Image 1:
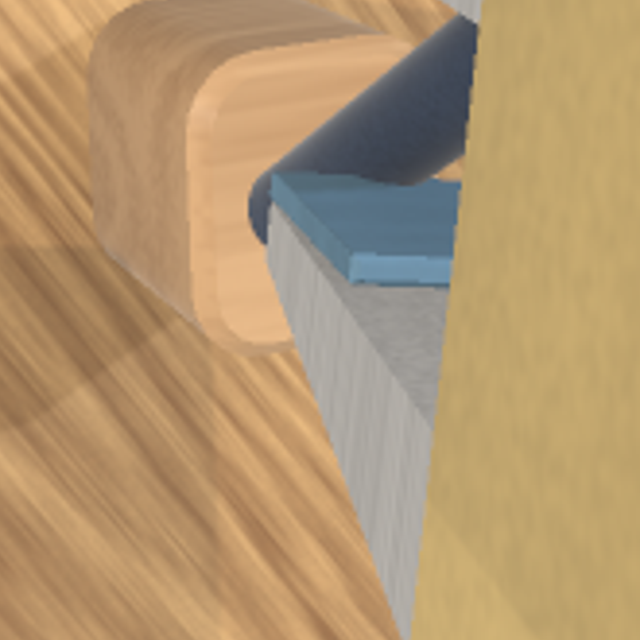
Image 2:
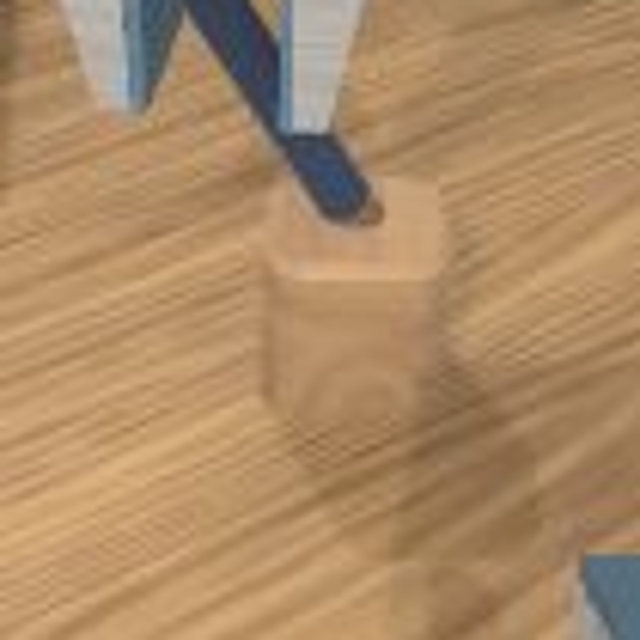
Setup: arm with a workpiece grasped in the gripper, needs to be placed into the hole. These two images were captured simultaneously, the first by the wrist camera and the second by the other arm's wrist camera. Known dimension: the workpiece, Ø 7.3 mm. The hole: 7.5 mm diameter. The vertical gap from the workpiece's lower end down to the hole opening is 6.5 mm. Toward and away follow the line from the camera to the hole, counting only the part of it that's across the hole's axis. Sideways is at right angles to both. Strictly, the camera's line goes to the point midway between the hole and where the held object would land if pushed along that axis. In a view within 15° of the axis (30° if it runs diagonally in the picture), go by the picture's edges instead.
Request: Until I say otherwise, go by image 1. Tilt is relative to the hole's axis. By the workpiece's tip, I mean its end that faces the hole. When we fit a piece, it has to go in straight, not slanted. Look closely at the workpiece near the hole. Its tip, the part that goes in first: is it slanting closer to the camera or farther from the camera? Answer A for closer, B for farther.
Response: B
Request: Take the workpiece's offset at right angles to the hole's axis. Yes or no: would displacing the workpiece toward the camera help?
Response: No
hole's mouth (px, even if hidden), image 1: (340, 194)
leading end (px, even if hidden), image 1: (289, 214)
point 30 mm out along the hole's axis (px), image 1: (545, 313)
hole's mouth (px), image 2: (358, 212)
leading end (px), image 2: (349, 205)
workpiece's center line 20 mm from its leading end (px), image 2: (273, 89)
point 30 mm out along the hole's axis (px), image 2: (370, 16)
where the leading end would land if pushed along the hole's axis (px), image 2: (346, 247)
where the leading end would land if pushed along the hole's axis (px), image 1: (253, 191)
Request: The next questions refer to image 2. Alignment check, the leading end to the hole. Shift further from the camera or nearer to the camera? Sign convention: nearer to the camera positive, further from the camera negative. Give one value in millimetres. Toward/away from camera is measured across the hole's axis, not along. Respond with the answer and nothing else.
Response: -8
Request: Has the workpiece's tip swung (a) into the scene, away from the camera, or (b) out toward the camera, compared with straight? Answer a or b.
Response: a
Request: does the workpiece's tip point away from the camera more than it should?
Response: yes
